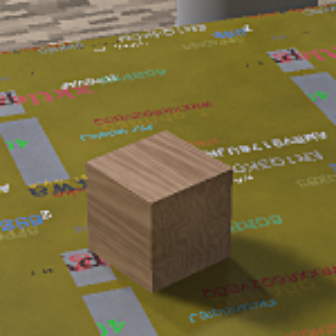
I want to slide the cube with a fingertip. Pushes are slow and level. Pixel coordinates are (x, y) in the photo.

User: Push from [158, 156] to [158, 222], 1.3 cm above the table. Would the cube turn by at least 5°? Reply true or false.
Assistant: true
